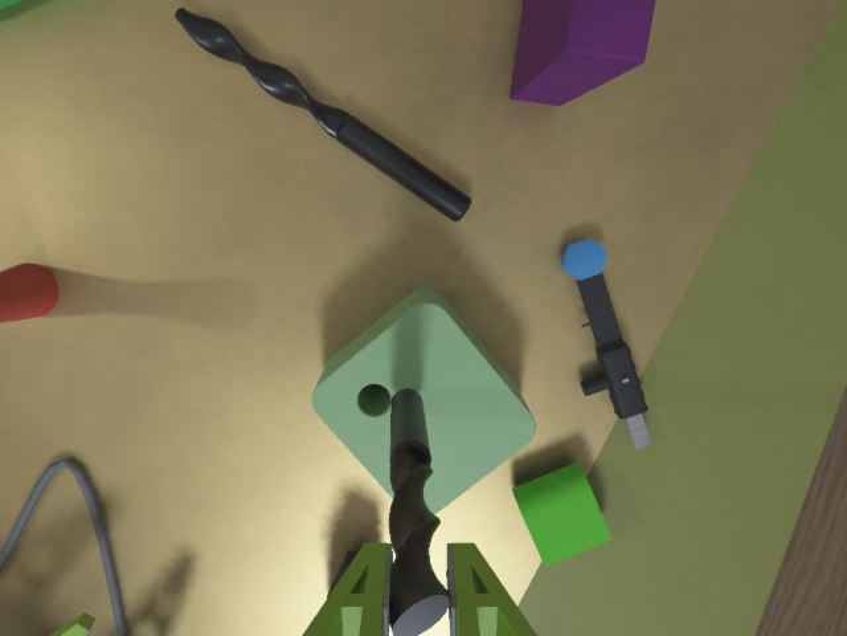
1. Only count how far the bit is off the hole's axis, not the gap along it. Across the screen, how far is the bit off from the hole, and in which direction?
10.7 mm to the right

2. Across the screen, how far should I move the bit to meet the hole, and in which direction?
10.7 mm to the left

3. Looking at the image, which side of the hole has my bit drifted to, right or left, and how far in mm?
Right, 10.7 mm

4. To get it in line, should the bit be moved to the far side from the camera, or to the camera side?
To the far side from the camera, 1.6 mm.

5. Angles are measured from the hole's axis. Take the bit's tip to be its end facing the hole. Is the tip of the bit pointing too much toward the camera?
No

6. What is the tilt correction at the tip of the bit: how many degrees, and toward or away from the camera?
3.1° toward the camera

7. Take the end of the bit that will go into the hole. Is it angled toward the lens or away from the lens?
Away from the lens
